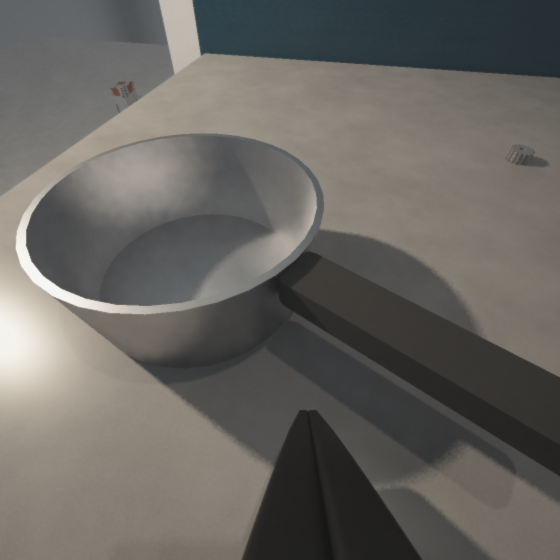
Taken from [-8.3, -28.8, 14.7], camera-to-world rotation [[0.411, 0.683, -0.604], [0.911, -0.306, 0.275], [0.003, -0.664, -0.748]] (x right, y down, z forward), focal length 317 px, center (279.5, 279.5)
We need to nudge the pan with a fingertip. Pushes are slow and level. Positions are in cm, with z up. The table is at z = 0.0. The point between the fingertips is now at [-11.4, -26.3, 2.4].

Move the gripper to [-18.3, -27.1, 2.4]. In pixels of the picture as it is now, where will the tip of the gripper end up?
[228, 296]

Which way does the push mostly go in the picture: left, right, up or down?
up

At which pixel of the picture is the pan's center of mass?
[203, 256]

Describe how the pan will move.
It slides along with almost no turn.

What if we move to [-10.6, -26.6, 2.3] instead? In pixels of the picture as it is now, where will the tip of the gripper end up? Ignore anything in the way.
[311, 448]

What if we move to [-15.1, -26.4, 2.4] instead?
[266, 343]

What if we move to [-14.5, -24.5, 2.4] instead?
[311, 337]

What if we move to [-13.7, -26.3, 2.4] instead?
[281, 368]

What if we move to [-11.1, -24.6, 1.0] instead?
[345, 423]
